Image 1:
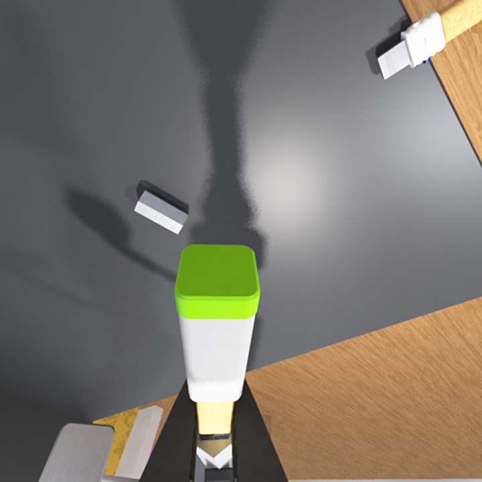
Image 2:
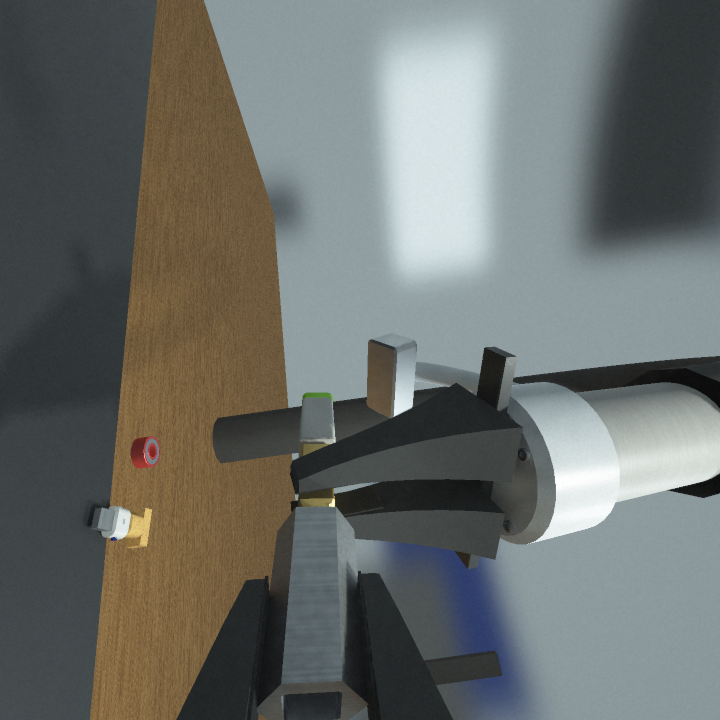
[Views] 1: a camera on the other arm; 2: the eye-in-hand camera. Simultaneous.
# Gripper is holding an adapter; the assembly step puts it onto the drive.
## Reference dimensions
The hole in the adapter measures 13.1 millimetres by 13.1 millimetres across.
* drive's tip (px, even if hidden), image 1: [215, 417]
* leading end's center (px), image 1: [214, 421]
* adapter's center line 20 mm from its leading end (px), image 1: [219, 435]
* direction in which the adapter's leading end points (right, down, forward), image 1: [-0.08, -0.78, -0.63]
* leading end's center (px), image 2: [315, 529]
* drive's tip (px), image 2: [316, 517]
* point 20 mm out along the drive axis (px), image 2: [315, 565]
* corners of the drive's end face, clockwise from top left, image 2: [300, 505], [331, 504], [330, 529], [301, 529]
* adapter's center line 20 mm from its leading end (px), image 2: [314, 589]
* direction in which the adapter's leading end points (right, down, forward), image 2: [-0.06, -0.45, 0.89]
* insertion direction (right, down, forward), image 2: [-0.07, -0.33, 0.94]
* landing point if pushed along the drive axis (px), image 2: [316, 517]
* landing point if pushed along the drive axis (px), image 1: [214, 417]
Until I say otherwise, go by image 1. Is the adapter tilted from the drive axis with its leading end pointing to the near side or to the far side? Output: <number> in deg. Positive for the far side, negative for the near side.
-1
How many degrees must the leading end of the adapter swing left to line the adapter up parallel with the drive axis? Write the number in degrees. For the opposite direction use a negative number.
-8
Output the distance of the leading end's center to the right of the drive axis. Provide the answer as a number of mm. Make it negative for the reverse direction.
0
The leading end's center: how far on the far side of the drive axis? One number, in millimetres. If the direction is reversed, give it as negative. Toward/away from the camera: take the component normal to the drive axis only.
0
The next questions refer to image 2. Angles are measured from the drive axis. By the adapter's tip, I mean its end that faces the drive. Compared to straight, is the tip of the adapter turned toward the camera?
Yes
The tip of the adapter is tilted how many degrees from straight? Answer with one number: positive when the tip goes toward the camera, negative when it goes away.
+8°
